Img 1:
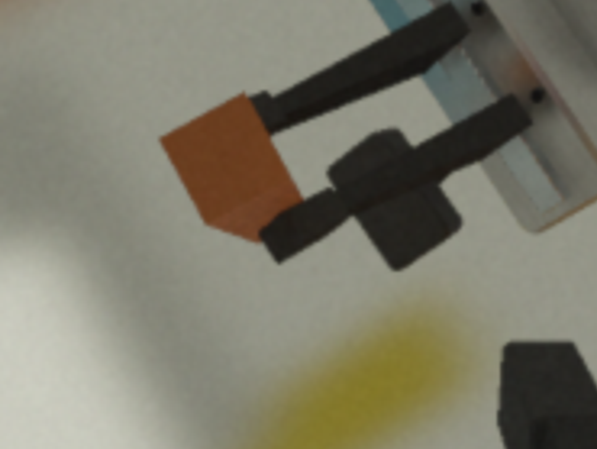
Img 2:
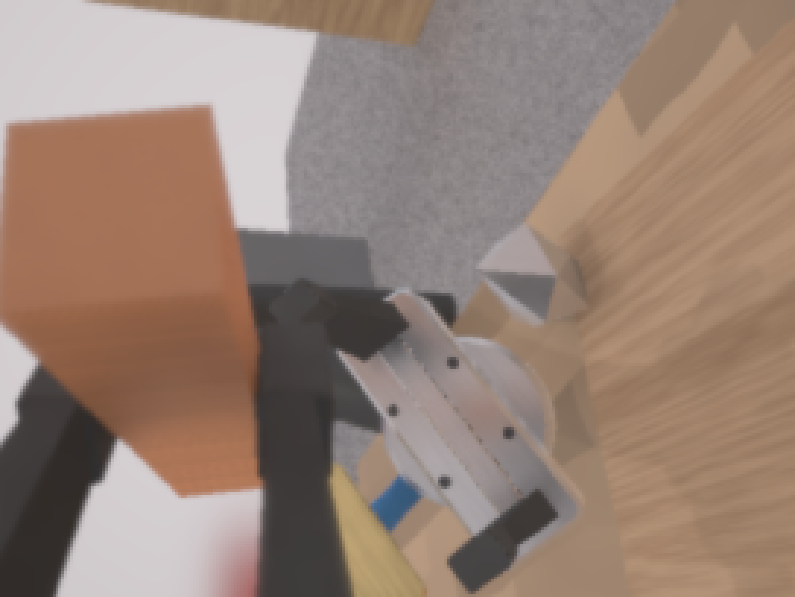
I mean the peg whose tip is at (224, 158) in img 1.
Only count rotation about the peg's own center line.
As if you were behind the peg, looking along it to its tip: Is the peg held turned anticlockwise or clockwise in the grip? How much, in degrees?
anticlockwise, 5 degrees
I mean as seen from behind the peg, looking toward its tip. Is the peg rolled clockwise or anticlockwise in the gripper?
anticlockwise
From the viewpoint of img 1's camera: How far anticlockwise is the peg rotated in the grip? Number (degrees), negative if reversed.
-5
